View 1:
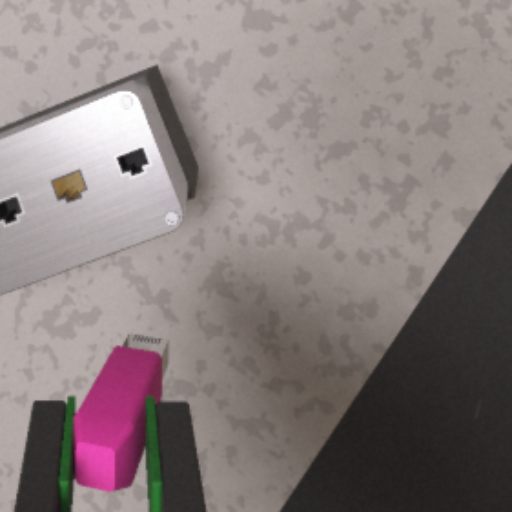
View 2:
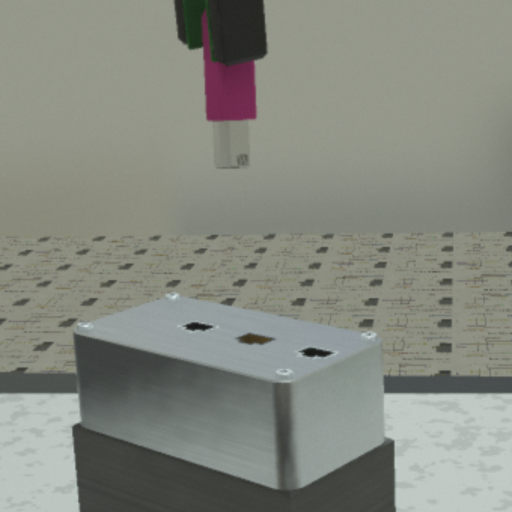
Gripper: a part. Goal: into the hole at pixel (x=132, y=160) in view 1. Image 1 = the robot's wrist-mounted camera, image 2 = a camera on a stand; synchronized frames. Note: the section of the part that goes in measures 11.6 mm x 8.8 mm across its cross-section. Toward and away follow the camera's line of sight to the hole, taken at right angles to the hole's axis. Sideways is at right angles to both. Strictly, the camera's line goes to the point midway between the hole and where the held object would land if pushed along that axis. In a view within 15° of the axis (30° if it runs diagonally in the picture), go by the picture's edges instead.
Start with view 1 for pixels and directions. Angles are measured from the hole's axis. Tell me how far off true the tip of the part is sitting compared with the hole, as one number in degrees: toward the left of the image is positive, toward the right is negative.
-6°

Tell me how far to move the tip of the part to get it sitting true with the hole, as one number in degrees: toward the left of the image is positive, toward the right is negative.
6°

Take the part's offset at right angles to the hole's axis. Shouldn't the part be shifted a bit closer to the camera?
Yes

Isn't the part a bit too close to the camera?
No

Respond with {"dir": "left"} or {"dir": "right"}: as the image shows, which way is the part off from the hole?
{"dir": "right"}

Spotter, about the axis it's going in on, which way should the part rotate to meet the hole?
Counterclockwise

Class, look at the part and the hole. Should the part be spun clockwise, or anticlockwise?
anticlockwise

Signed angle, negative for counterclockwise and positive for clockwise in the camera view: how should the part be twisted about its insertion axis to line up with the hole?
-23°
